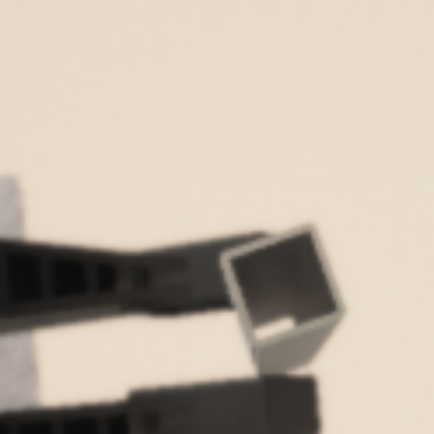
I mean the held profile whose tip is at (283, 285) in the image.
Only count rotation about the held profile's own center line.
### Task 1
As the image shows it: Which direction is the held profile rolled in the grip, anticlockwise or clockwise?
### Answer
Anticlockwise
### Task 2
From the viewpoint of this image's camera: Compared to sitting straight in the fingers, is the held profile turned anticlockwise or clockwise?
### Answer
Anticlockwise
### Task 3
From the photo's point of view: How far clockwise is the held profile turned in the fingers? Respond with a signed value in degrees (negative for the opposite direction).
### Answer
-15
